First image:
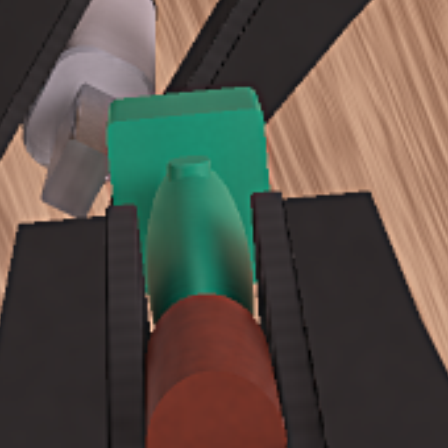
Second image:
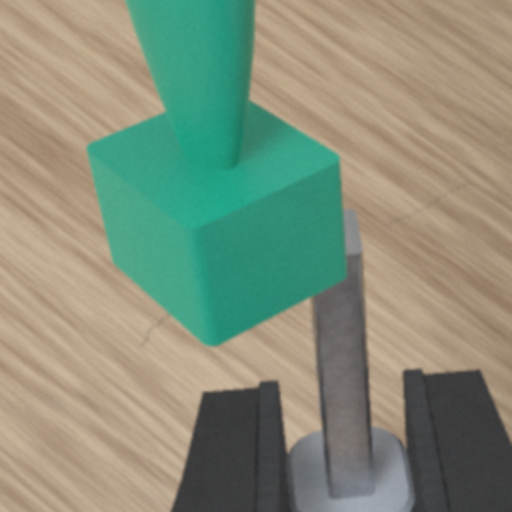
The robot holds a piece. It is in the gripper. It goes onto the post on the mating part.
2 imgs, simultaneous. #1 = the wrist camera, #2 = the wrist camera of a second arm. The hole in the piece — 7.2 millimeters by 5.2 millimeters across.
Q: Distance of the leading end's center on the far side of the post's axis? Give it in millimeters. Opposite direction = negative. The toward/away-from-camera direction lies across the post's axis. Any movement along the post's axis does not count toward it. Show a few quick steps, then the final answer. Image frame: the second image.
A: The second image: leading end at [227, 269], post at [331, 233]
The first image: leading end at [189, 174], post at [77, 179]
Let g be the gap along the axis, d the offset away from the second image's camera, and s the offset to the right in the second image
s ≈ -8.9 mm
In the second image it looks -2.3 mm out along the axis: 0.82 g + 0.57 d + 0.03 s = -2.3
In the first image it looks -2.4 mm out along the axis: 0.23 g + 0.93 d - 0.27 s = -2.4
Solving: g = 1.3 mm, d = -5.5 mm
Answer: -5.5

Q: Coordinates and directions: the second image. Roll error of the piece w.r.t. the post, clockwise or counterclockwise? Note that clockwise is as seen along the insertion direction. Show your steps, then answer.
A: Across its leading end, its midline runs from [156, 305] to [294, 236]
Matched to the post, that would run from [144, 278] to [310, 261]
So it's rolled about 33° counterclockwise
Answer: Counterclockwise
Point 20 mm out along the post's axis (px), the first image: [66, 235]
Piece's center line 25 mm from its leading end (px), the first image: [196, 246]
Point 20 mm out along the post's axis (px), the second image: [316, 8]
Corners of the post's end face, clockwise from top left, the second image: [301, 214], [355, 208], [363, 253], [307, 259]
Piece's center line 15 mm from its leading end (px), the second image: [202, 102]
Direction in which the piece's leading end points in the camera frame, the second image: [0.08, 0.75, 0.66]
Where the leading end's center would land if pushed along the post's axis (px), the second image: [229, 282]
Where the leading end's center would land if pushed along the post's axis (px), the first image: [189, 171]

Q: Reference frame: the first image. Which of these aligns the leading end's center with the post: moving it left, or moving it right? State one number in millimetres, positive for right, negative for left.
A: -10.4

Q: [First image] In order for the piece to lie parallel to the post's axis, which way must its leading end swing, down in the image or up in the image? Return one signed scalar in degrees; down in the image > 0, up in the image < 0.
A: 0

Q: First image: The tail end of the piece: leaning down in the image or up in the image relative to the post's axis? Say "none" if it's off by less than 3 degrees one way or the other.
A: none
